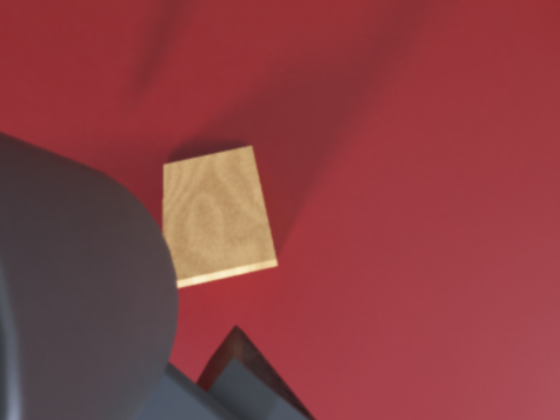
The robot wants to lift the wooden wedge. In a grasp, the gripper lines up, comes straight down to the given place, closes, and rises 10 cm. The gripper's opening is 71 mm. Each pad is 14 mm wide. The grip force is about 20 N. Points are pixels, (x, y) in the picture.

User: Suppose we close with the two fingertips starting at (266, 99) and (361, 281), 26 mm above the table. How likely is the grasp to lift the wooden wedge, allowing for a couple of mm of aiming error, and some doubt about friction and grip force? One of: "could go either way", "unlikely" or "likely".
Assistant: unlikely
